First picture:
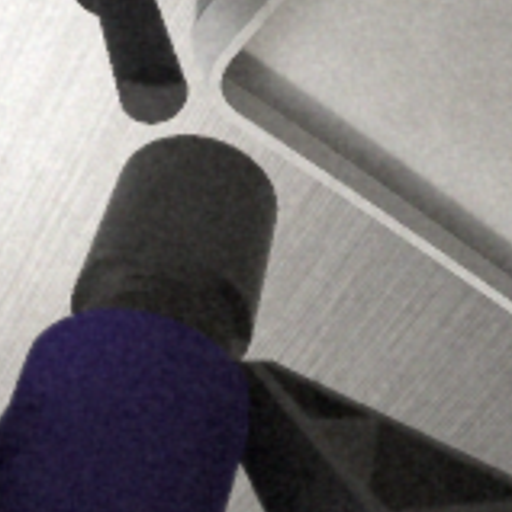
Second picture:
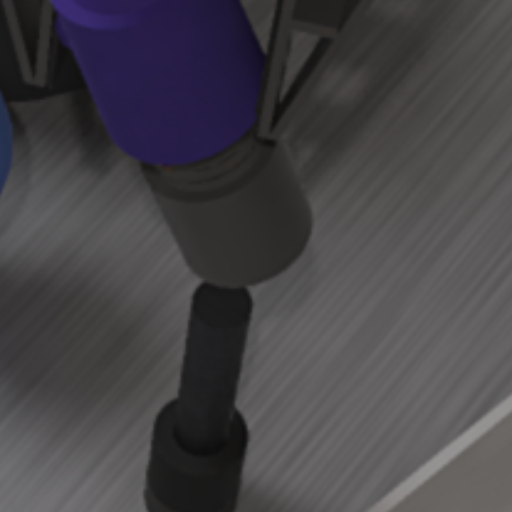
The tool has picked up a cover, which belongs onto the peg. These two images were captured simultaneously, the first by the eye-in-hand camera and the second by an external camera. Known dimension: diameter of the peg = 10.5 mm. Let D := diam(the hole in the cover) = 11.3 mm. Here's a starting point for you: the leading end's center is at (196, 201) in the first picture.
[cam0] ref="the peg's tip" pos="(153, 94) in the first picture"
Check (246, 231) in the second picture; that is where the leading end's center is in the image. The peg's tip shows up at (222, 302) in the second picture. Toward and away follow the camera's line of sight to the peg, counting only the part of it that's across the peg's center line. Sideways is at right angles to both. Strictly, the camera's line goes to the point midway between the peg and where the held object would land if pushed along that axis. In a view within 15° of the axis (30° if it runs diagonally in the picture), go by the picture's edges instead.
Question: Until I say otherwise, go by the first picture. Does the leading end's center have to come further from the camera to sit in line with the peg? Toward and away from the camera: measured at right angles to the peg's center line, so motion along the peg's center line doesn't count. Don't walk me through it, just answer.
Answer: No
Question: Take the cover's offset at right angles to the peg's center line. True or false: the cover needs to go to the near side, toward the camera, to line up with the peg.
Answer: True
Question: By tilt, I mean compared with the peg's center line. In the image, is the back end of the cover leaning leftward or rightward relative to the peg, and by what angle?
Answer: Leftward, 20°
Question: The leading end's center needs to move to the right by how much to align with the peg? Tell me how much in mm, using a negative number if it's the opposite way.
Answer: -1.3
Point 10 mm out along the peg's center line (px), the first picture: (164, 130)
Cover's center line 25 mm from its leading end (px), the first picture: (157, 331)
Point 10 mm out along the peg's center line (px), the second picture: (227, 269)
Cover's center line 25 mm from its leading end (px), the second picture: (204, 136)
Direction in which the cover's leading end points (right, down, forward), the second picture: [0.32, 0.48, 0.81]
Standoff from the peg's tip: 24.4 mm
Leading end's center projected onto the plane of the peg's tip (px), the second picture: (232, 316)
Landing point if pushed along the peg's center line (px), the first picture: (167, 107)
